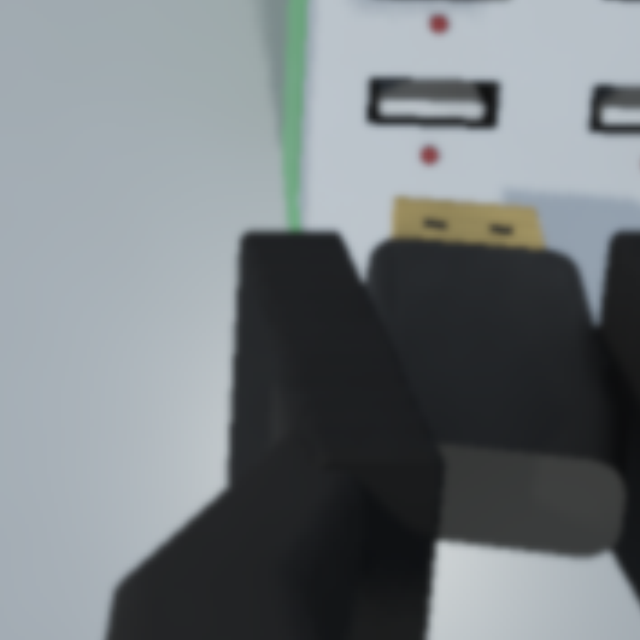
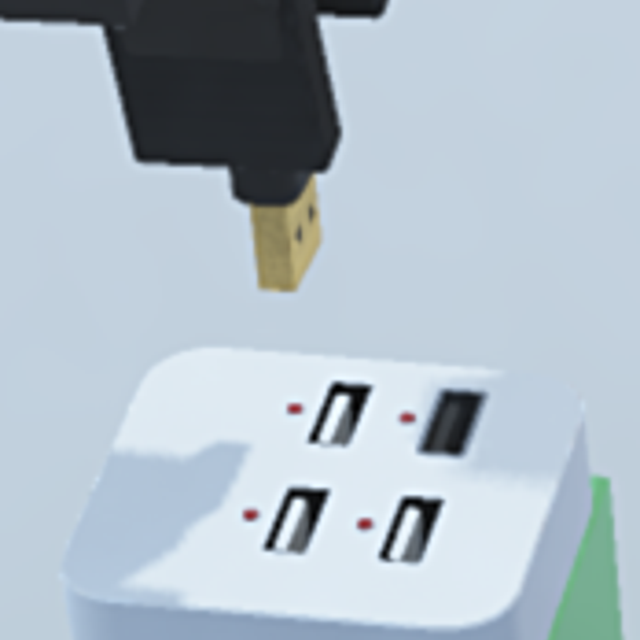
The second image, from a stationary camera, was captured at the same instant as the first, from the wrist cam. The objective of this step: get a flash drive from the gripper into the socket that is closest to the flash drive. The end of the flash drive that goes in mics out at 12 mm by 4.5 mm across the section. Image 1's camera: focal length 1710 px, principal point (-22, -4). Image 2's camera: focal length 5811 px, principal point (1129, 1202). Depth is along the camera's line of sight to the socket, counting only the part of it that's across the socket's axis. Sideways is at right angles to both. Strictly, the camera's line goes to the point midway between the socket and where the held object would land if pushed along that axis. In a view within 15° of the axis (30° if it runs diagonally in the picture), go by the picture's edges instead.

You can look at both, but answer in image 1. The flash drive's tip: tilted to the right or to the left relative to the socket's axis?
Right

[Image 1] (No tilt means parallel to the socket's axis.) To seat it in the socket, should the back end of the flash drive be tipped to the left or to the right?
right

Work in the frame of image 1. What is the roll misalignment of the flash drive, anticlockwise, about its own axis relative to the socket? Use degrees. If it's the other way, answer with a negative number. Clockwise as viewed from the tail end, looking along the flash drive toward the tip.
-1

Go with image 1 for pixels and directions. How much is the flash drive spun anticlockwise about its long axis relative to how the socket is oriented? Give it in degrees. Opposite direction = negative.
-1

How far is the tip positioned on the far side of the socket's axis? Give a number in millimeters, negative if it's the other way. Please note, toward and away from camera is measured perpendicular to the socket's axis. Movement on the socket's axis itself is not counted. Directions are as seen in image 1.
4

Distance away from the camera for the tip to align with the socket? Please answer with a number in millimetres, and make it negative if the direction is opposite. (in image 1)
-4

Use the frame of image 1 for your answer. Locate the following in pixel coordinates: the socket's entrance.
(433, 102)

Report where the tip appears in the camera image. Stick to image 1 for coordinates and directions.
(461, 223)

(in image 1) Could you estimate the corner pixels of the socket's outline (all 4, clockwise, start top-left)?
(367, 75), (502, 80), (498, 130), (364, 125)

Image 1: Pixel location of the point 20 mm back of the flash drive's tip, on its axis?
(477, 333)

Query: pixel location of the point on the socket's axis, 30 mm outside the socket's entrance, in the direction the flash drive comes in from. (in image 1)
(475, 229)

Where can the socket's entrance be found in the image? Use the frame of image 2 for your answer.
(340, 413)

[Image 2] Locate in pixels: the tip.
(290, 266)

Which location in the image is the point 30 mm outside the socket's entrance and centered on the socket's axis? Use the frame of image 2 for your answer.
(314, 195)

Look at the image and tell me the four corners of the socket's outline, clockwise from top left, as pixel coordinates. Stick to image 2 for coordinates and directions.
(331, 380), (374, 384), (348, 447), (305, 443)

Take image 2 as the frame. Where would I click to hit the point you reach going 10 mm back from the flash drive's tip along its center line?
(282, 189)

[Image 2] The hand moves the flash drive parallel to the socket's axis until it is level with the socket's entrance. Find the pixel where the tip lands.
(308, 413)

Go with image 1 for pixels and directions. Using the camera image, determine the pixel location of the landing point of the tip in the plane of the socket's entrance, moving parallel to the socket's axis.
(434, 138)

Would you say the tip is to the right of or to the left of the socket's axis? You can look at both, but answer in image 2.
Left

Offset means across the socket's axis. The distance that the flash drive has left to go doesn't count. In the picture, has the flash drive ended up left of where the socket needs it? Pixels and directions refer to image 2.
Yes
